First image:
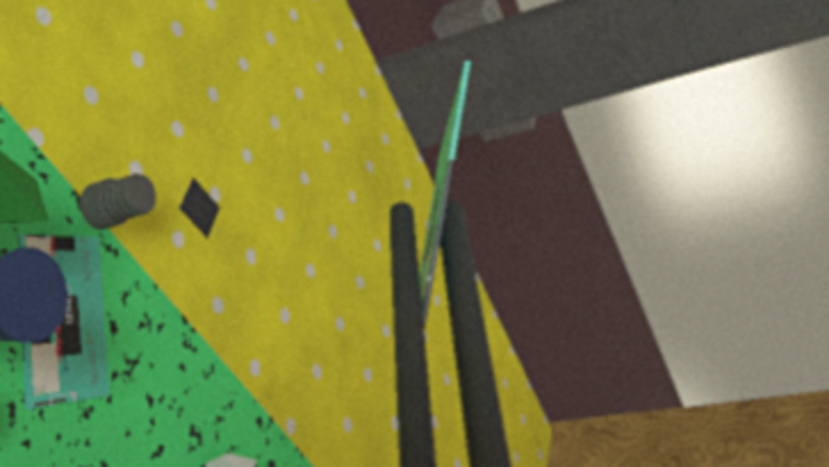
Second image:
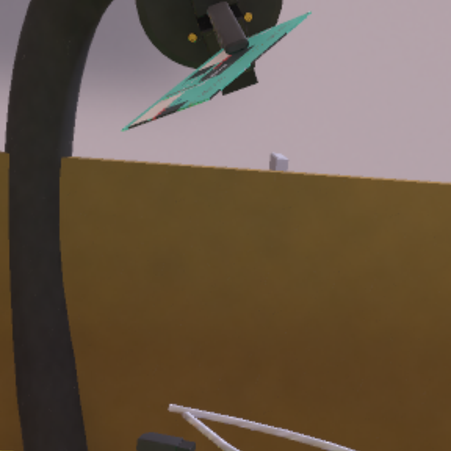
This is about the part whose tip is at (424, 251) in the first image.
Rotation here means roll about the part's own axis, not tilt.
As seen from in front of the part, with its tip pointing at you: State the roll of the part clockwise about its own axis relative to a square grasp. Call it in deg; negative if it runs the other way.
-12
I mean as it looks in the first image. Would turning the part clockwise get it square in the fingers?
no
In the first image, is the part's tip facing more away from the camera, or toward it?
away
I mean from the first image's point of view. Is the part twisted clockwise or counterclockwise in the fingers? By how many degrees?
clockwise, 12°
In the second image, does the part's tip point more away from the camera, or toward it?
toward
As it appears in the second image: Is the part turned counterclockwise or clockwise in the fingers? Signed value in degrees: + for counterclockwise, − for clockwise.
12
